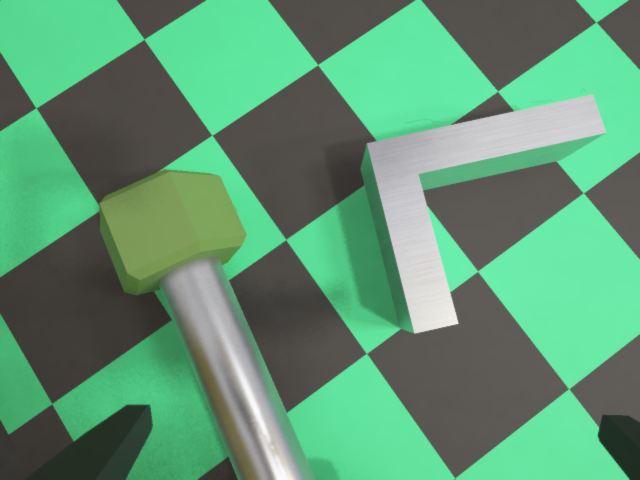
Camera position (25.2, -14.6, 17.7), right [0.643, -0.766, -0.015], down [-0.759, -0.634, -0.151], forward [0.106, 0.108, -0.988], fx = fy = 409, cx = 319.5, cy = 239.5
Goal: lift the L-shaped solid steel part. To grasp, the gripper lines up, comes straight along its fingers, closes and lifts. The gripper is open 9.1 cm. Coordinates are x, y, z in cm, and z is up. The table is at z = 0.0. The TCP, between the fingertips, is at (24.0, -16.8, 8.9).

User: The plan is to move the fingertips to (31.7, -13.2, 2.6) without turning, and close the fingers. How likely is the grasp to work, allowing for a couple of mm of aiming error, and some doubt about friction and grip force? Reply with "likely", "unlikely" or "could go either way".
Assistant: could go either way
